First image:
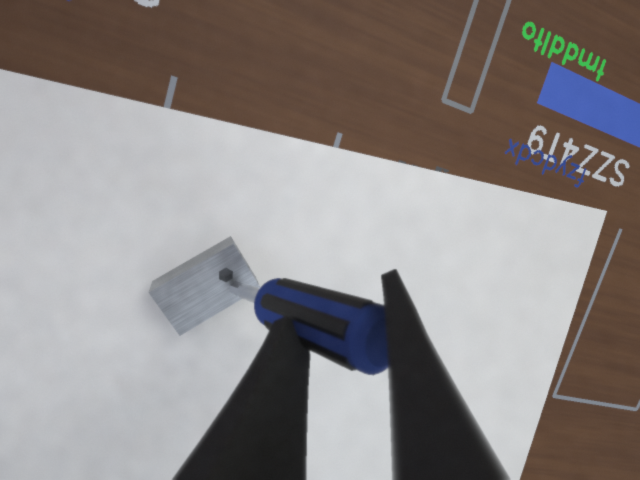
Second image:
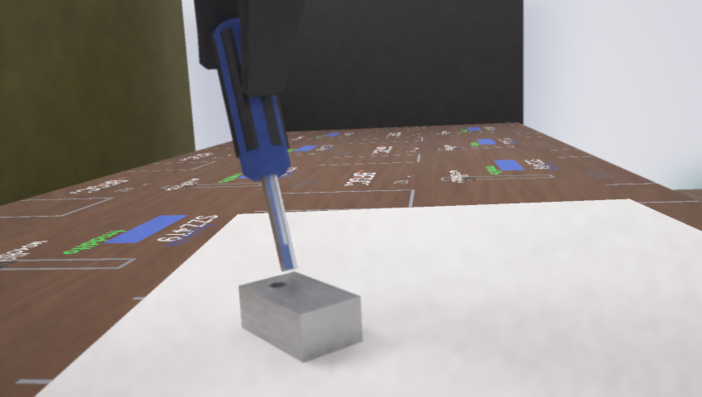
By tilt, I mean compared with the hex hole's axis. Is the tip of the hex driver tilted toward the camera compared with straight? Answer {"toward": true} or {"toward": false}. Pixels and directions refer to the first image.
{"toward": false}

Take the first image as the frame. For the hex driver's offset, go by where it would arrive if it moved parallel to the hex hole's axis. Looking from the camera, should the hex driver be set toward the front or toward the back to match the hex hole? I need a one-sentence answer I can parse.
It should be set toward the front.

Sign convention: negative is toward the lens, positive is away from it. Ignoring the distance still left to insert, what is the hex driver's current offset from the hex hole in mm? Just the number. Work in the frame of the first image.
6

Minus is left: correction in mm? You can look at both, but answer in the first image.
-3 mm

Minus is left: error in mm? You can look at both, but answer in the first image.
3 mm

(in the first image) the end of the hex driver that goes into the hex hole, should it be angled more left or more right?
right

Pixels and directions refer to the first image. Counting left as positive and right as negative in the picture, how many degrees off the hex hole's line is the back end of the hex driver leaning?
-20°
